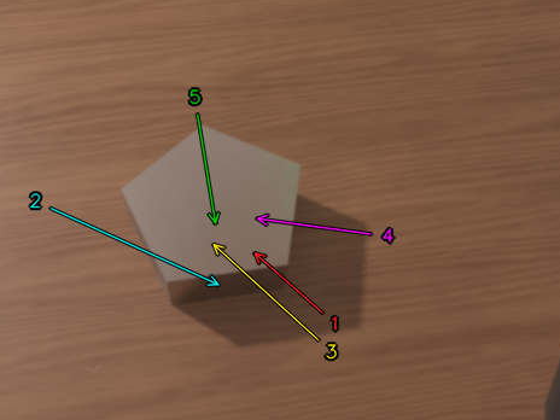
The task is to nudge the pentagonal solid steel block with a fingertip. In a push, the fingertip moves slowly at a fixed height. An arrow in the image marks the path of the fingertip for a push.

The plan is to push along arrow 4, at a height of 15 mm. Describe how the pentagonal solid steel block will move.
It slides along with almost no turn.
